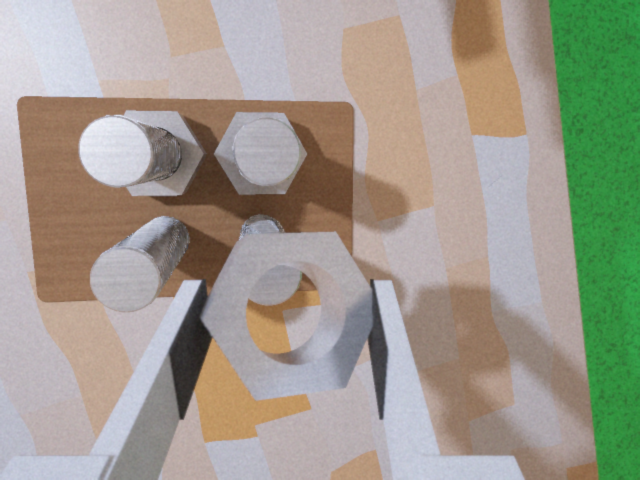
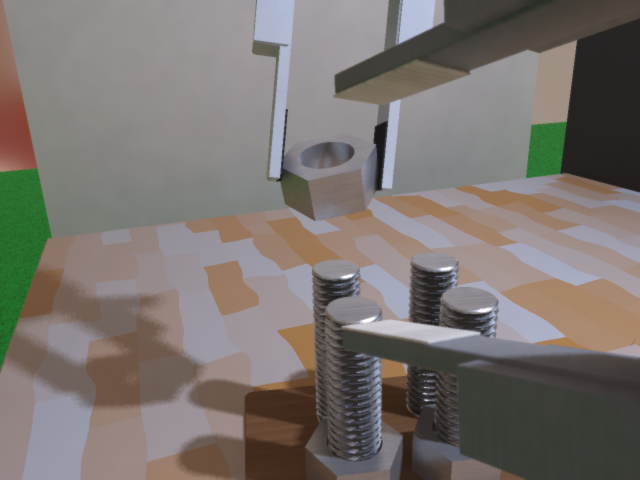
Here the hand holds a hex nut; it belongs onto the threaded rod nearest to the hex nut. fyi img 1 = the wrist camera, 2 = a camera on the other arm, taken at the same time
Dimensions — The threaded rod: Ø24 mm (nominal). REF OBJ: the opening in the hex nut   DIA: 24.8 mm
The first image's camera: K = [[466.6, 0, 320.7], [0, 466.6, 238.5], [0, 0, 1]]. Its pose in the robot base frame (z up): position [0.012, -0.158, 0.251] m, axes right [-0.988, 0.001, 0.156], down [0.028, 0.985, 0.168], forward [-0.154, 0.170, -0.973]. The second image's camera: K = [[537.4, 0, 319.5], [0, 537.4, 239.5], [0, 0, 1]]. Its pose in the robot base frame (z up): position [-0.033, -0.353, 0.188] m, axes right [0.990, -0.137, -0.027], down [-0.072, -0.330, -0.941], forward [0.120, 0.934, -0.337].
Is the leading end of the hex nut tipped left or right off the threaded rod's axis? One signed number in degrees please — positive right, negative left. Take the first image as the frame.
-9

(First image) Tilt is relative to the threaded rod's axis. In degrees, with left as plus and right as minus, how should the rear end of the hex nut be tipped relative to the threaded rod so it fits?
+9°

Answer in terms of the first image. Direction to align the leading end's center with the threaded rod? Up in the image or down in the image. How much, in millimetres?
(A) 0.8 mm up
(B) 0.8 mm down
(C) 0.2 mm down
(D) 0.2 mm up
A

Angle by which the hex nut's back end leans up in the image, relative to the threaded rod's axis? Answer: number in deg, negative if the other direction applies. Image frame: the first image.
15

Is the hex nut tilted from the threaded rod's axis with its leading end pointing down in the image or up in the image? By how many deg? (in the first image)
down, 15°
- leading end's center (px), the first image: (279, 308)
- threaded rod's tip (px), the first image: (269, 274)
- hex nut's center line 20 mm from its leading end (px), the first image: (297, 312)
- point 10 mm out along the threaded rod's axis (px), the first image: (271, 282)
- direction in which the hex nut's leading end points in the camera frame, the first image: [-0.30, 0.10, 0.95]
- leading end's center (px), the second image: (332, 194)
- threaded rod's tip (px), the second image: (335, 267)
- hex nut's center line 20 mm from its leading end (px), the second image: (326, 155)
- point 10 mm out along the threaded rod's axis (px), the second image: (335, 248)
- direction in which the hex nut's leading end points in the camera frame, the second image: [0.14, 0.80, 0.58]
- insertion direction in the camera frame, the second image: [0.03, 0.94, 0.34]
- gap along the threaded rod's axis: 36.1 mm
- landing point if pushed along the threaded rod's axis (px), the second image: (334, 267)
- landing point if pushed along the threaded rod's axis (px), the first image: (272, 277)
